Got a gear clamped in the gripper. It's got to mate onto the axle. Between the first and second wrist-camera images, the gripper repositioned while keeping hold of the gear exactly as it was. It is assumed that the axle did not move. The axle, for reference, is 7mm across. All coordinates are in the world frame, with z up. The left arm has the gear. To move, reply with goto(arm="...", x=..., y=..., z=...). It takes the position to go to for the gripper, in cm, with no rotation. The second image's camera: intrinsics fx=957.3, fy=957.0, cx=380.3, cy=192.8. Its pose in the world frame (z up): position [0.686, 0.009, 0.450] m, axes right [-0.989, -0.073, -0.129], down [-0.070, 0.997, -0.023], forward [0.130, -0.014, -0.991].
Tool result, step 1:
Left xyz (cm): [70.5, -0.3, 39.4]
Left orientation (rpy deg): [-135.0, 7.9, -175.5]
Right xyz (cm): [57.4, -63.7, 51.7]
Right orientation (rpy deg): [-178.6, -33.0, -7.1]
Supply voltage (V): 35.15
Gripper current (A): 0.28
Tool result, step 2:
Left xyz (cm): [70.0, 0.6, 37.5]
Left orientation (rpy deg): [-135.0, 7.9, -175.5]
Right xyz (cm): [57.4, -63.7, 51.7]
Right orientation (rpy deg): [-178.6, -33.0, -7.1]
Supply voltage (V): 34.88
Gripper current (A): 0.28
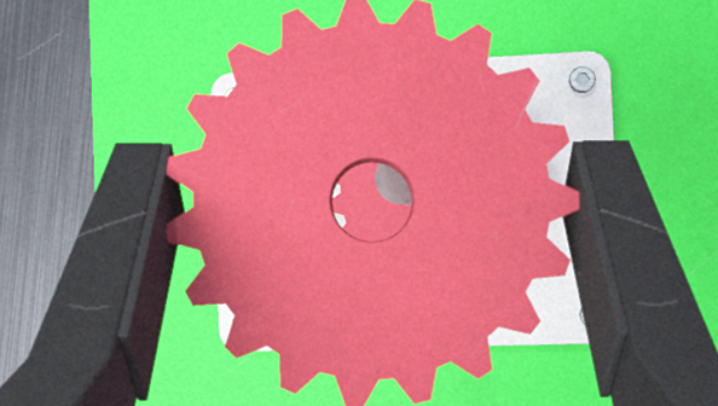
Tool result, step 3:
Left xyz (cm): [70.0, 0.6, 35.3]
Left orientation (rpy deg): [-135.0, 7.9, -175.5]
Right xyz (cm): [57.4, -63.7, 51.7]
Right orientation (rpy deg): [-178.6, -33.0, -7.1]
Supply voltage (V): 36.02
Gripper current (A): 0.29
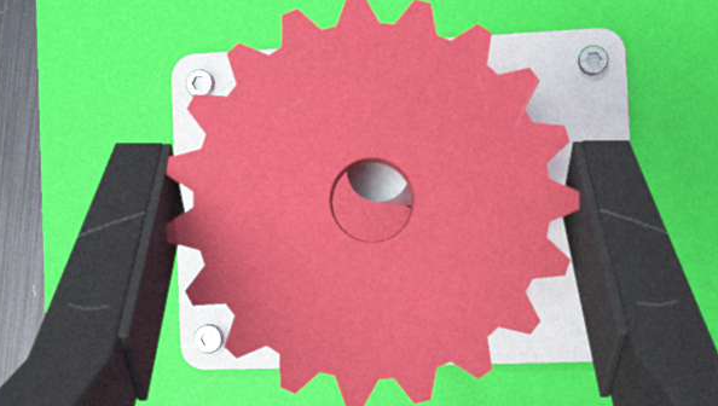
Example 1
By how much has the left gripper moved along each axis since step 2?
[0.0, 0.0, -2.2]
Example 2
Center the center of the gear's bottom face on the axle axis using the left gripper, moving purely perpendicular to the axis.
goto(arm="left", x=70.0, y=0.2, z=35.3)
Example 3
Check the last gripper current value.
0.29 A
